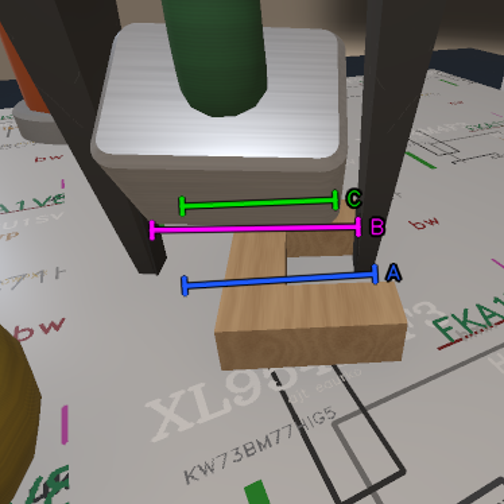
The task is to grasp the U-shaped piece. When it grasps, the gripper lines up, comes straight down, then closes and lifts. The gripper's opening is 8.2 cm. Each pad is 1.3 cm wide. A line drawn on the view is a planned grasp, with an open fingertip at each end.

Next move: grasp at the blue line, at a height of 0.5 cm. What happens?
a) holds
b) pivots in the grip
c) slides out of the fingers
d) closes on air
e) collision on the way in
a
